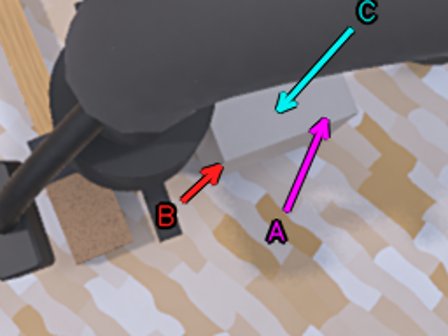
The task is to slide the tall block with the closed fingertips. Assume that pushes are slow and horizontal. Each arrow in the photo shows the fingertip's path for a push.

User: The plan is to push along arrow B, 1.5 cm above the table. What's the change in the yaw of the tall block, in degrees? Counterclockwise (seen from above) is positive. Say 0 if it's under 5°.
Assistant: 0
